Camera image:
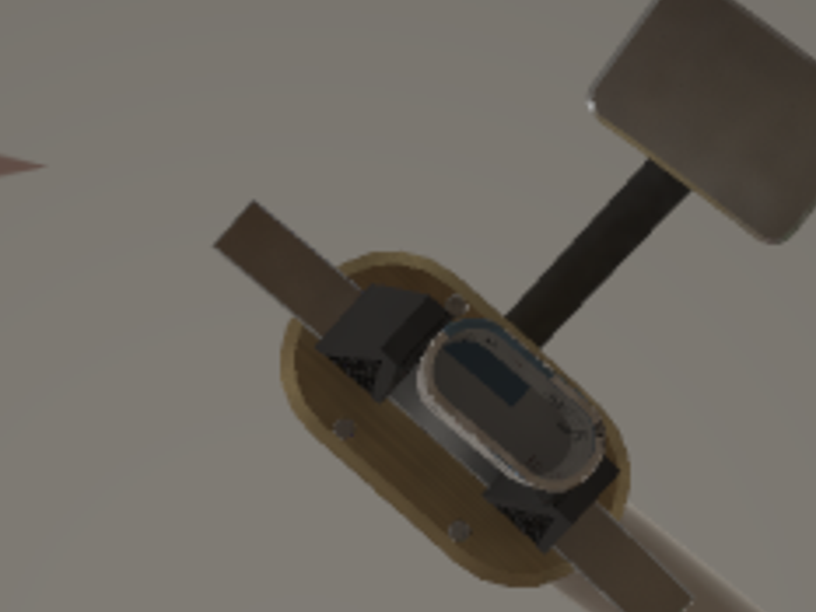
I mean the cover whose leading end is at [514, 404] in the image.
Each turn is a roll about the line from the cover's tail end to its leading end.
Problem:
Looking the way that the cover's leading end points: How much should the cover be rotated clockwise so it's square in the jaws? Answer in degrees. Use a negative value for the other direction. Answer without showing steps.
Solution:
-2

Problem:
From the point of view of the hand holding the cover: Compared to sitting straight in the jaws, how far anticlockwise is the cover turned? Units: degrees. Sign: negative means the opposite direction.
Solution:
-2

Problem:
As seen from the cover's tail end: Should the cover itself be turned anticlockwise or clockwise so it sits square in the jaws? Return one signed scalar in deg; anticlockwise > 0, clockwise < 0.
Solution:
+2
